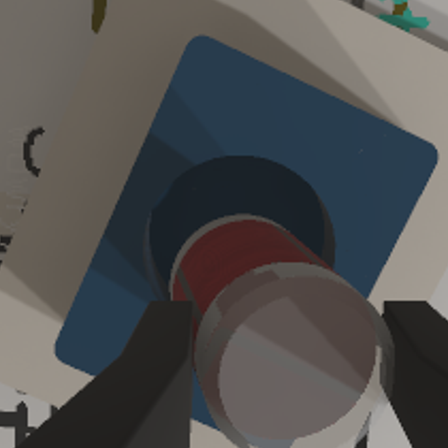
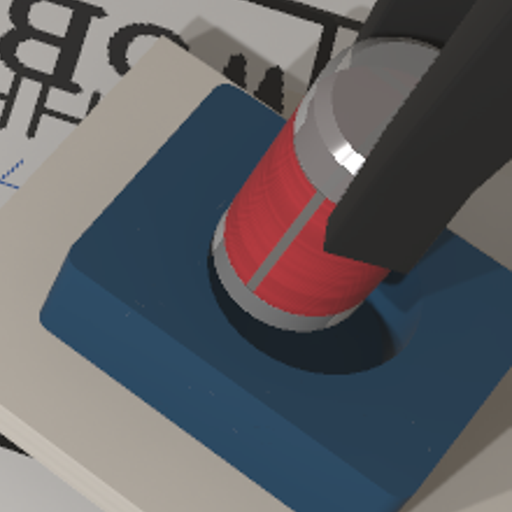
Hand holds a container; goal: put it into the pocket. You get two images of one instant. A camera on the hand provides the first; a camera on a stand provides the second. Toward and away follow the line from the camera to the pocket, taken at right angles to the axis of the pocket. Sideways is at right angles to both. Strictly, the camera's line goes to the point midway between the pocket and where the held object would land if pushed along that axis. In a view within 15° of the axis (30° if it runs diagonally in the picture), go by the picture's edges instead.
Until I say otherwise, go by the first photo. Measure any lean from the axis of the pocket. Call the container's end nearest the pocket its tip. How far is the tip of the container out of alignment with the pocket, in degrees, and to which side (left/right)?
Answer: 7.0 degrees, left
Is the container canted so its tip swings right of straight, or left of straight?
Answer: Left
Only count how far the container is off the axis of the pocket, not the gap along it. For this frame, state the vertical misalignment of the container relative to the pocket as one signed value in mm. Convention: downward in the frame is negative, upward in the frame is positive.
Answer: -5.4 mm
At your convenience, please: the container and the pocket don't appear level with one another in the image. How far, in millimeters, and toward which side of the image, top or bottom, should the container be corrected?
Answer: Toward the top, 5.4 mm
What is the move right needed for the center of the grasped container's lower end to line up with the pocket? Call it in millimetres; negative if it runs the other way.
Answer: 0.0
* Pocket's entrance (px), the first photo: (239, 251)
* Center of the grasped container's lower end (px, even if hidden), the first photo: (239, 282)
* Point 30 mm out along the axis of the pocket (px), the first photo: (243, 288)
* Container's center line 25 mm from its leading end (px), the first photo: (261, 316)
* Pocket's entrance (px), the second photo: (314, 279)
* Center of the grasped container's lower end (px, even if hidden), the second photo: (288, 262)
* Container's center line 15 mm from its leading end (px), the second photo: (316, 226)
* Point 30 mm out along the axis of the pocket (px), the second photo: (377, 185)
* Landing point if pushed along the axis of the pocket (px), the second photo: (283, 270)
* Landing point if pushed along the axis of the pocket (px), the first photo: (238, 279)
